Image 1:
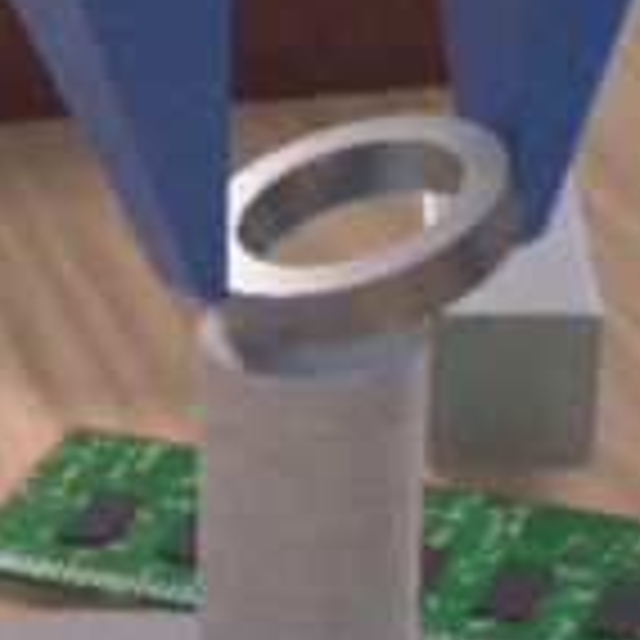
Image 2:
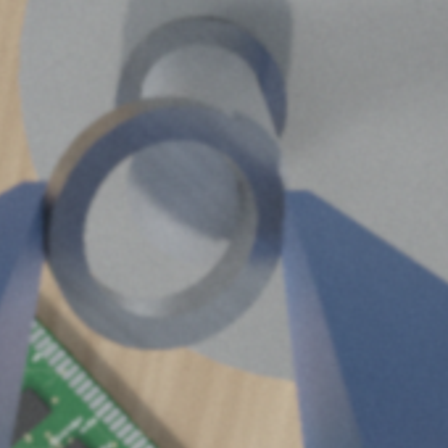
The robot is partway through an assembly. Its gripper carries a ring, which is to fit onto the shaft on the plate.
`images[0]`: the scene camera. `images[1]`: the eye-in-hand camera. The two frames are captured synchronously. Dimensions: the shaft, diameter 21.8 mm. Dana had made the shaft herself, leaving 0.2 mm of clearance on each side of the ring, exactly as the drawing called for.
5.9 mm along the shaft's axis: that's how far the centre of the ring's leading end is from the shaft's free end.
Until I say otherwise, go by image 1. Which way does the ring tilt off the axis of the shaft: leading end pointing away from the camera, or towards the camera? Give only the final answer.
away
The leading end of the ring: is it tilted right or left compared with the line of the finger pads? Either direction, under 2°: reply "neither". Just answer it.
right
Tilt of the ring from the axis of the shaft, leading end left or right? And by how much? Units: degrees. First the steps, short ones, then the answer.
Leading end at (365, 255)
10 mm back along its center line: (337, 166)
If it were straight, that would be at (367, 156)
The difference has a component of 30.4 px left
At about 10.75 px/mm, that's 30.4 / 10.75 = 2.8 mm
Its tail end leans asin(2.8 / 10) = 16° that way, so its leading end points right
Answer: right, 16°
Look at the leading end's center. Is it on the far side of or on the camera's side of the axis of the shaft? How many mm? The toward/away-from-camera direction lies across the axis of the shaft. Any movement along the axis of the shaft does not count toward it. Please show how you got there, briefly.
Image 1: leading end at (365, 255), shaft at (312, 332)
Image 2: leading end at (158, 213), shaft at (208, 186)
Let g be the gap along the axis, d the offset away from image 1's camera, and s the offset to the right in image 1
s ≈ 4.8 mm
In image 1 it looks 7.3 mm out along the axis: 0.92 g + 0.39 d = 7.3
In image 2 it looks 2.9 mm out along the axis: 0.29 g + 0.79 d - 0.54 s = 2.9
Solving: g = 5.9 mm, d = 4.8 mm
Answer: far side, 4.8 mm
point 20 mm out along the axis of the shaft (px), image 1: (315, 130)
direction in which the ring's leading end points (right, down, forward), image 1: [0.31, 0.78, 0.54]
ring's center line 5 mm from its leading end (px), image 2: (170, 226)
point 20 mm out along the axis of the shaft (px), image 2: (212, 238)
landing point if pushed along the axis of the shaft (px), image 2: (159, 199)
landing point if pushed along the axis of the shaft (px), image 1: (363, 313)
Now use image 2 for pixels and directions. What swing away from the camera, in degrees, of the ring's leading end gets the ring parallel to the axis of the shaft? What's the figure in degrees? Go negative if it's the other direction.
+1
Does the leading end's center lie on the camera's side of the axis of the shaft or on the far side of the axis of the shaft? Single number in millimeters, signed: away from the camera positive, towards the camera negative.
+1.7
